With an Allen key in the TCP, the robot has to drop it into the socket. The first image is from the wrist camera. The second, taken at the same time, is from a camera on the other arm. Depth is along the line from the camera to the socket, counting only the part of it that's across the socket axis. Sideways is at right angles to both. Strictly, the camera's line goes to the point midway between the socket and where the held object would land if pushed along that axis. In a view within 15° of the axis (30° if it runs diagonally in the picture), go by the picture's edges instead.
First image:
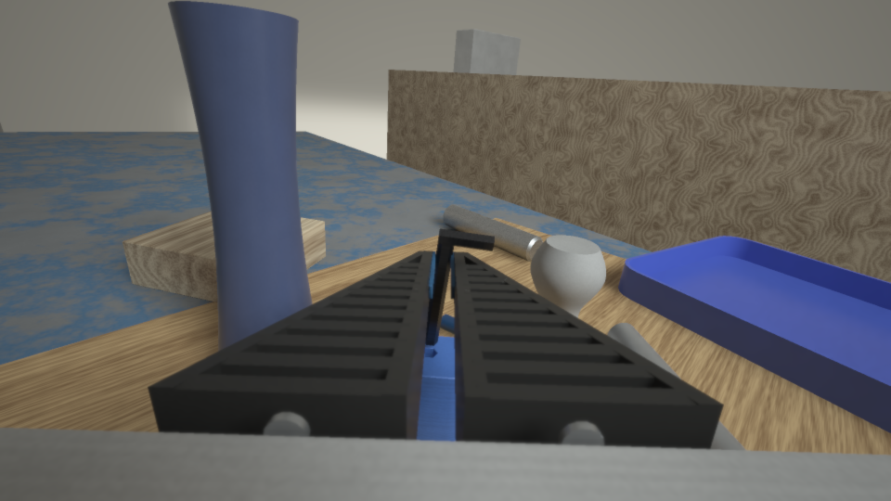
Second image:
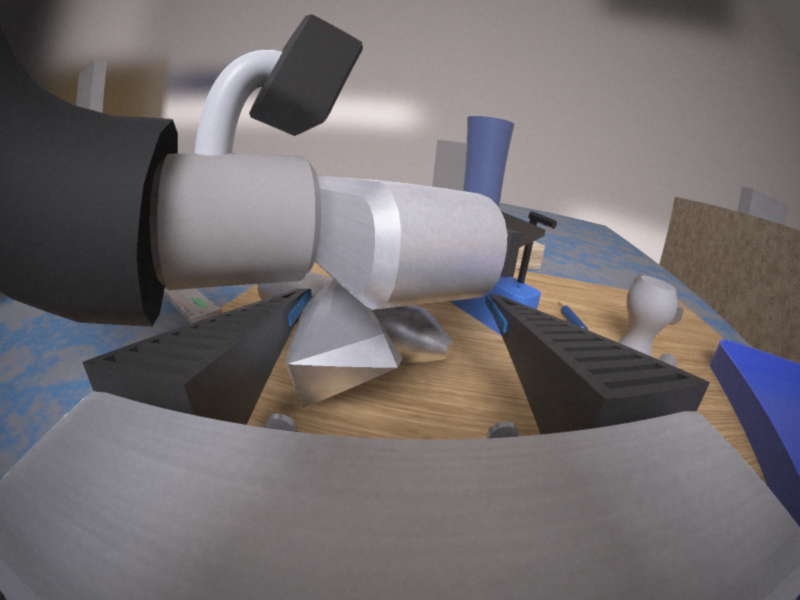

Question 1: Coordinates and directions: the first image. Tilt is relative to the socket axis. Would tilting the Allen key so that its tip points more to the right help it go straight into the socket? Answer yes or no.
yes

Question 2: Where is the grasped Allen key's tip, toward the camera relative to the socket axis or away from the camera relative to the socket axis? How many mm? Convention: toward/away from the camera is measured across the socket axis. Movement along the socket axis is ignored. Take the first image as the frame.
3.5 mm away

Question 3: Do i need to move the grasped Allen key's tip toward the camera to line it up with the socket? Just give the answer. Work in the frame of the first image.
yes

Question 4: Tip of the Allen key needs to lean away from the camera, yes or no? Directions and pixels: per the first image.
No

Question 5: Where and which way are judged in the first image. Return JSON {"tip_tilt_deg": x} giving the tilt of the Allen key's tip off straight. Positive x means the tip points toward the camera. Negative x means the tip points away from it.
{"tip_tilt_deg": -4}

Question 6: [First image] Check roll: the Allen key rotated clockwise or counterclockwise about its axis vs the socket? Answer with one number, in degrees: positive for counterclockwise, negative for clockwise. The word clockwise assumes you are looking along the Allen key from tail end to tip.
1

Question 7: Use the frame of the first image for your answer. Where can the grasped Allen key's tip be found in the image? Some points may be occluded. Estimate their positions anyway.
(430, 341)

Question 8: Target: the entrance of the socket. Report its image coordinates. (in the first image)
(428, 352)

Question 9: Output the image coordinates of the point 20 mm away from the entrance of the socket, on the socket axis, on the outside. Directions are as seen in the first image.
(432, 306)

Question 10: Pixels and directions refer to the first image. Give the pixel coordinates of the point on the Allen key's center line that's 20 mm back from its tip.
(437, 298)

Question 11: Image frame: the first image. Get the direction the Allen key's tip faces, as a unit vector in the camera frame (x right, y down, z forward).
[-0.14, 0.88, 0.44]

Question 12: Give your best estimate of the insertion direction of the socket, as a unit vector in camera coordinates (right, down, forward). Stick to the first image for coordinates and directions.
[-0.08, 0.92, 0.38]

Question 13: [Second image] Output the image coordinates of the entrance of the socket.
(516, 285)

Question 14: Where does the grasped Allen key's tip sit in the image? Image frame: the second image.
(520, 282)

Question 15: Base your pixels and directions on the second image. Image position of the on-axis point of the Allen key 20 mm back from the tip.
(526, 253)

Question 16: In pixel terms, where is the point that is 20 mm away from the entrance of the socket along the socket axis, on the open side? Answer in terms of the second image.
(522, 256)

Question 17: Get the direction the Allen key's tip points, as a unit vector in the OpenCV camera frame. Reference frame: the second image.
[-0.06, 0.88, 0.47]

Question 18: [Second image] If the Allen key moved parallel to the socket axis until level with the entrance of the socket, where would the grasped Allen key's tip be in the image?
(519, 285)

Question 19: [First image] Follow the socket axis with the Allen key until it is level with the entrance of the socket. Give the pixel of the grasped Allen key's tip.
(429, 346)

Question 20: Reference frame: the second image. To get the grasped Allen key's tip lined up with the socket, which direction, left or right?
left

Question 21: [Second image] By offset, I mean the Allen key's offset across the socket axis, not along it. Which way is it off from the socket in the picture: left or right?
Right
